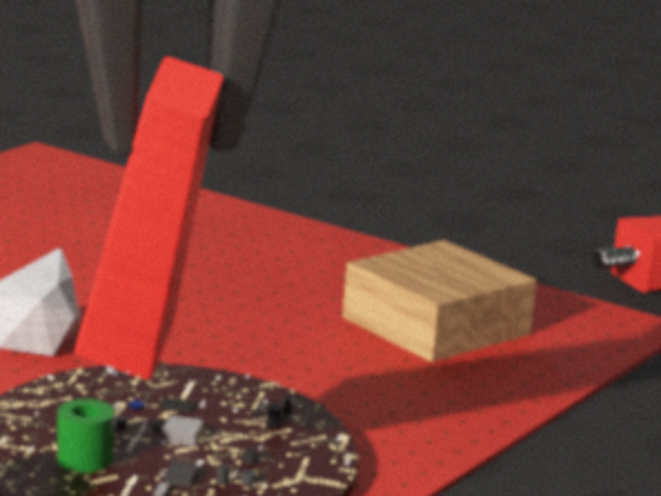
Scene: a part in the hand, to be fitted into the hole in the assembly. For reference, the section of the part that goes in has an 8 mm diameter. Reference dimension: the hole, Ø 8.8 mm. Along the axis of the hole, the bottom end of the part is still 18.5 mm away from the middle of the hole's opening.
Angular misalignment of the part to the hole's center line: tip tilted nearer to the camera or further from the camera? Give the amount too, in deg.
further, 33 degrees
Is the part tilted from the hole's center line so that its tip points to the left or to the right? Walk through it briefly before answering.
Tip at (118, 364)
50 mm back along its center line: (142, 264)
If it were straight, that would be at (123, 201)
The difference has a component of 19.7 px to the right
At about 3.65 px/mm, that's 19.7 / 3.65 = 5.4 mm
Its upper end leans asin(5.4 / 50) = 6° that way, so its tip points to the left
Final answer: left
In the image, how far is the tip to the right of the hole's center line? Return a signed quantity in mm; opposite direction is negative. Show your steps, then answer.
Tip at (118, 364), hole at (86, 411)
Gap along the axis ≈ 18.5 mm
Pushed straight in, it lands at (116, 421)
Its miss has a component of 30.9 px to the right
Scale that way ≈ 3.37 px/mm
Offset = 30.9 / 3.37 = 9.2 mm
Final answer: 9.2
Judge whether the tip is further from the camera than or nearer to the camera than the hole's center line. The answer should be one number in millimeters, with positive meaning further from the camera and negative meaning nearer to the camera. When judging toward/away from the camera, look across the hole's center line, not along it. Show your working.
Tip at (118, 364), hole at (86, 411)
Gap along the axis ≈ 18.5 mm
Pushed straight in, it lands at (116, 421)
Its miss has a component of 10.0 px nearer to the camera
Scale that way ≈ 1.45 px/mm
Offset = 10.0 / 1.45 = 6.9 mm
Final answer: -6.9
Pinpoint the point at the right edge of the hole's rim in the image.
(101, 411)
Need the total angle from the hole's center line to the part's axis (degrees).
34 degrees
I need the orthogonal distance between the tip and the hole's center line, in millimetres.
11.5 mm
